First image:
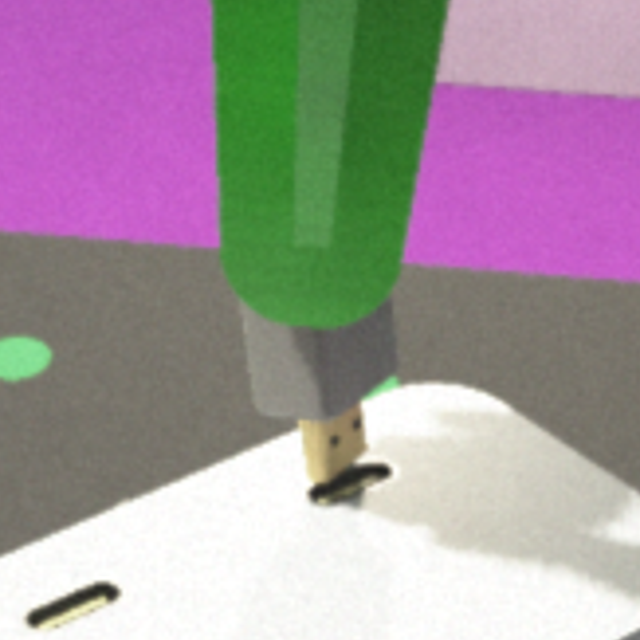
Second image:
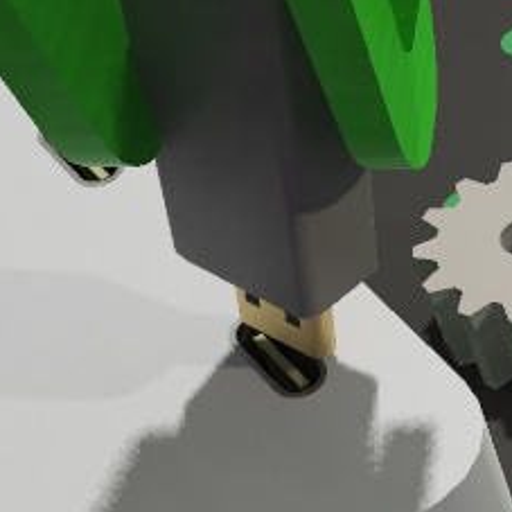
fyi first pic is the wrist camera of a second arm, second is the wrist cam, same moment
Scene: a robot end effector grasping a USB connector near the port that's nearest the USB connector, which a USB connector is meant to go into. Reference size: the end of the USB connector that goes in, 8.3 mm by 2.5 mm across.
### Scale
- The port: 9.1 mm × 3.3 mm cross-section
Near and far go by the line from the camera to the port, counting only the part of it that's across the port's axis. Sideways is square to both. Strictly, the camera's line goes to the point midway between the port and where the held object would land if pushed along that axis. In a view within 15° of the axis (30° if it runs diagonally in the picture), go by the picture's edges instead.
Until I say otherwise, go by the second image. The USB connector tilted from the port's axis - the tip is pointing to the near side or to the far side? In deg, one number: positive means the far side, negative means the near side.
-3
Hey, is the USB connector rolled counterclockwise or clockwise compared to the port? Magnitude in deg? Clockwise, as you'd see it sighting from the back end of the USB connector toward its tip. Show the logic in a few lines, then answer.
Across its tip, its midline runs from (245, 311) to (332, 355)
Matched to the port, that would run from (259, 303) to (318, 364)
So it's rolled about 19° counterclockwise
Answer: counterclockwise, 19°
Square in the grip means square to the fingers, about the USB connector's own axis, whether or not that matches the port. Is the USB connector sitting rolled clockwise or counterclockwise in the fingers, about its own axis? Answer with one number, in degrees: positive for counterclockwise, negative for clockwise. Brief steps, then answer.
Across its tip, its midline runs from (245, 311) to (332, 355)
Square in the fingers, that would run from (232, 327) to (343, 339)
So it's rolled about 28° clockwise
Answer: -28
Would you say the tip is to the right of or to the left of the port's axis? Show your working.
Tip at (288, 333), port at (277, 353)
Gap along the axis ≈ 1.1 mm
Pushed straight in, it lands at (293, 341)
Its miss has a component of 19.3 px right
Scale that way ≈ 13.35 px/mm
Offset = 19.3 / 13.35 = 1.4 mm
Answer: right
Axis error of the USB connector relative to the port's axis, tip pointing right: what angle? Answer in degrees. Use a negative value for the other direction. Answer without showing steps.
-14
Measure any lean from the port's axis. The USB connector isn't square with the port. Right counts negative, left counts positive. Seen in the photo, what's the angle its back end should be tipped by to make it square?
14°
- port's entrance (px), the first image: (350, 482)
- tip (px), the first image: (337, 465)
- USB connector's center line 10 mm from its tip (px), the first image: (324, 360)
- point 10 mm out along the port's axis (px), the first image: (355, 387)
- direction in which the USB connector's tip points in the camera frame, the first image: [0.11, 0.92, 0.38]
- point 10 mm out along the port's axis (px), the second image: (231, 267)
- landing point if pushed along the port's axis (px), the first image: (337, 475)
